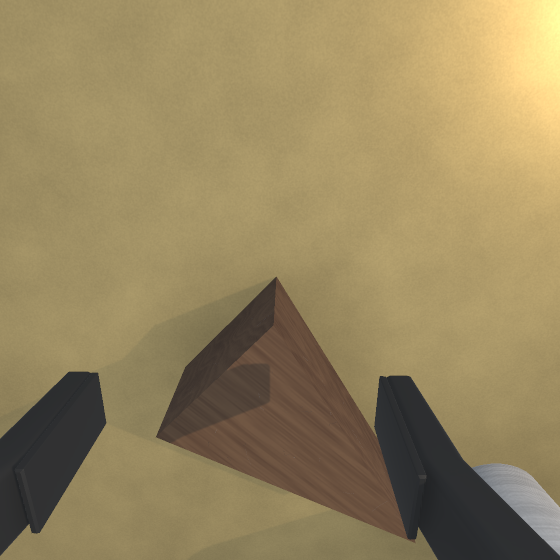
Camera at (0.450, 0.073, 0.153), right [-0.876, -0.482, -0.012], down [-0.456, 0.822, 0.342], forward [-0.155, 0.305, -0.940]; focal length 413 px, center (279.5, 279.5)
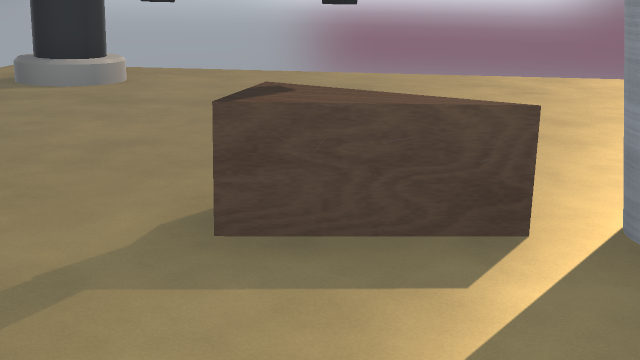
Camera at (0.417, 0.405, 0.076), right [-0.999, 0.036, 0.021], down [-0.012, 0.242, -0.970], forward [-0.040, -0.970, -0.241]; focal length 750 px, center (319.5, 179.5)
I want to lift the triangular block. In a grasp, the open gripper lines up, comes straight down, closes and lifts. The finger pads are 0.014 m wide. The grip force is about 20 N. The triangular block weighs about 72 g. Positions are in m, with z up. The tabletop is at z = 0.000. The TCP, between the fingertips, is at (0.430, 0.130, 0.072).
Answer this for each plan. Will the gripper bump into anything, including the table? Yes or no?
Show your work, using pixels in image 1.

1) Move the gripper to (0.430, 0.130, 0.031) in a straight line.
Path of the gripper's tip: (239, 399) to (252, 323)
Height above the table: 0.072 m to 0.031 m
Nothing is in the way.
Answer: No
